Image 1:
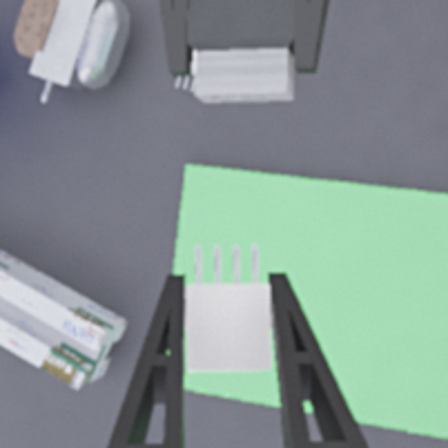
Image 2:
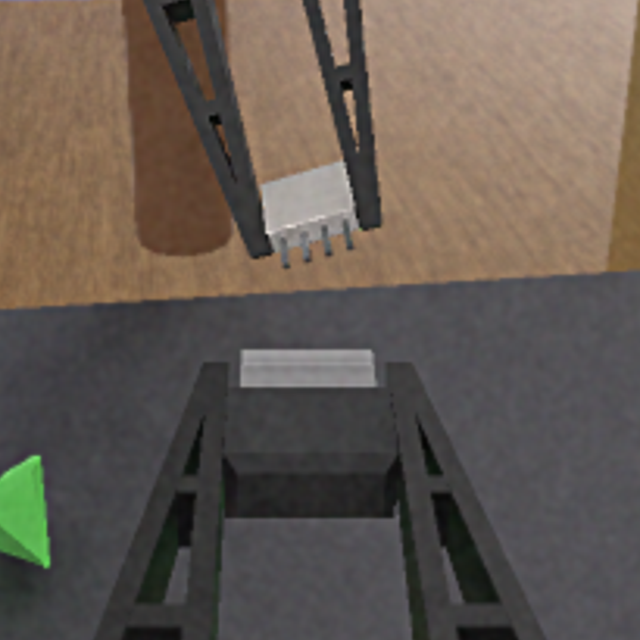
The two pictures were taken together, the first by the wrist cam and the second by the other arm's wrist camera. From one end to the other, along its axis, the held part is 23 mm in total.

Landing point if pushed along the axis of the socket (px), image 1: (230, 96)
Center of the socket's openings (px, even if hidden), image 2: (306, 371)
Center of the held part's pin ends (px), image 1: (226, 245)
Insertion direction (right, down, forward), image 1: [0.03, -0.99, 0.13]
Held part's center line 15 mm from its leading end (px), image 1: (228, 327)
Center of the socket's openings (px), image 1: (244, 97)
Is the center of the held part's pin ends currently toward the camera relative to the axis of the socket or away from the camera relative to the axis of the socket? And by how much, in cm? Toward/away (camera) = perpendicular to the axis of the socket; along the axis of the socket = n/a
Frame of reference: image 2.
Toward, 0.09 cm
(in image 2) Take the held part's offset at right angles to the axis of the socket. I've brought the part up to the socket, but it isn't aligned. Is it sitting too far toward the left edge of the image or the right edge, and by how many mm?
The right edge, 2.5 mm
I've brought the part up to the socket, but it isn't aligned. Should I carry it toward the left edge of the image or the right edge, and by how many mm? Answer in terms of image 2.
The left edge, 2.5 mm
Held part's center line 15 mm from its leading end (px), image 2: (309, 205)
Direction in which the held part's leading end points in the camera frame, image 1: [-0.02, -0.98, 0.21]
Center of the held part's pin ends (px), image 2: (318, 257)
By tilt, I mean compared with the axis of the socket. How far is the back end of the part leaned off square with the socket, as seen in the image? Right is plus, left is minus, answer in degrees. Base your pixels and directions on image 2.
-3.5°
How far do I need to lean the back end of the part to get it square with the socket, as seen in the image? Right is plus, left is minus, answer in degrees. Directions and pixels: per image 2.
3.5°
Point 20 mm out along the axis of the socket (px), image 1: (241, 202)
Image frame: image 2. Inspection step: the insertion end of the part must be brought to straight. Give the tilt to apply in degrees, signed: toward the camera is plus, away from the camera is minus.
3.8°
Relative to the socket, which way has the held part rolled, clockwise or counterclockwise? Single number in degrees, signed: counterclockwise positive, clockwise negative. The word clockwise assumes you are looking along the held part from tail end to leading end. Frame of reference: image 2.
-17.0
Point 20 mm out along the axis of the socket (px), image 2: (303, 290)
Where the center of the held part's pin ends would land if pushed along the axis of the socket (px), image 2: (324, 365)
